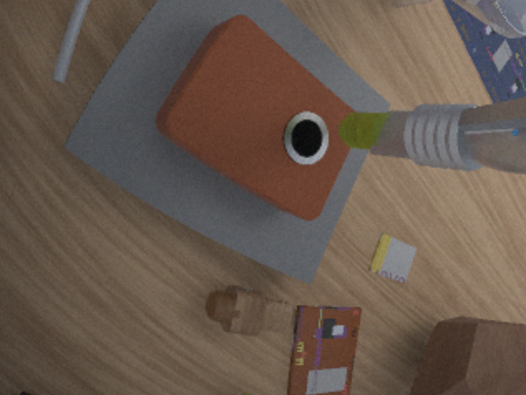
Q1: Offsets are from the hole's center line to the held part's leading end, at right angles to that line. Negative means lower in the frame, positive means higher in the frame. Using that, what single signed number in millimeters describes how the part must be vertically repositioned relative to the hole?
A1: -4 mm
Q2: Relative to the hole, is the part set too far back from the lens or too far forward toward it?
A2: Too far back from the lens, 13 mm.
